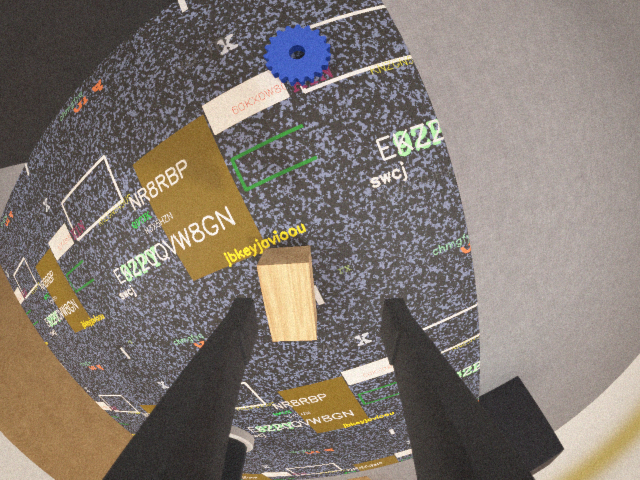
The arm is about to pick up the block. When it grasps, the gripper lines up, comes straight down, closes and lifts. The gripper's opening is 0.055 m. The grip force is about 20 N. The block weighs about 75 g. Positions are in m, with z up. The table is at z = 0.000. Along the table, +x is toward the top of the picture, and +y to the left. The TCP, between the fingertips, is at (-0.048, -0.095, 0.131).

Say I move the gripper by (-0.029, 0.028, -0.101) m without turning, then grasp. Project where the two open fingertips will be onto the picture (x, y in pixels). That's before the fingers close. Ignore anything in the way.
(253, 269) and (318, 270)

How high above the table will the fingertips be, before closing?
0.029 m

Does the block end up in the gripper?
Yes
